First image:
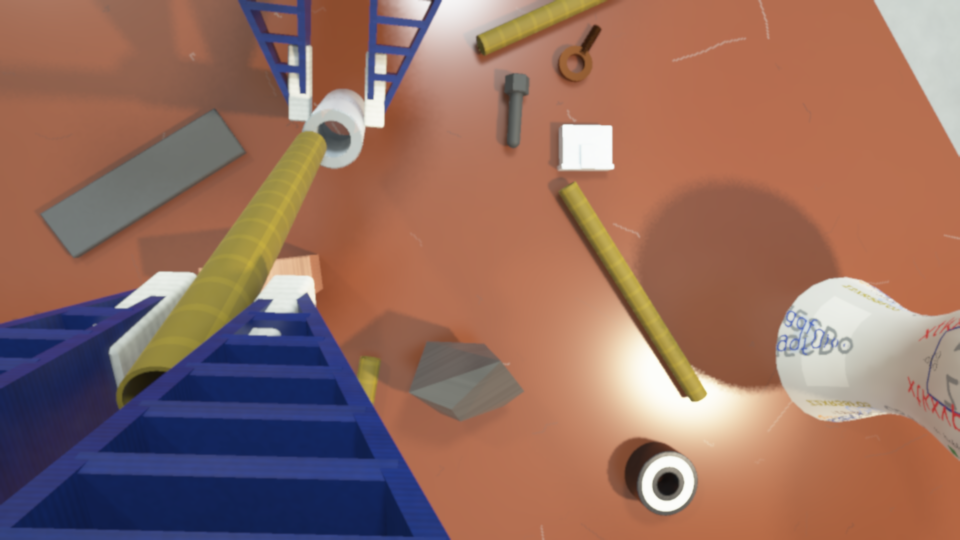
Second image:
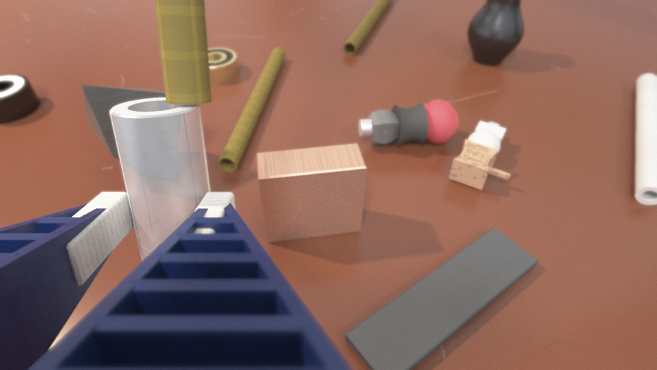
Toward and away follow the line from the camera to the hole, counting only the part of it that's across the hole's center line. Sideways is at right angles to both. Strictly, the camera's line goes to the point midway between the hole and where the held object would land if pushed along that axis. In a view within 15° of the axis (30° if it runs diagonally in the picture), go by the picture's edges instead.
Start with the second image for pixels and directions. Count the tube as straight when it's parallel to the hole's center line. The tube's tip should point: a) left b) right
b

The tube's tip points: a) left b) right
a

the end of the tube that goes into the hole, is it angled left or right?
left

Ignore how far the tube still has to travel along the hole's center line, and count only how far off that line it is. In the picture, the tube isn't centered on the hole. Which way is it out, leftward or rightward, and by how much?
Rightward, 7 mm

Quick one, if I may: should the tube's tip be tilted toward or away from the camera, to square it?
Away

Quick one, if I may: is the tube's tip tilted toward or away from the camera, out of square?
Toward

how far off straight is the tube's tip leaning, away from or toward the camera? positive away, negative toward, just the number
-2°
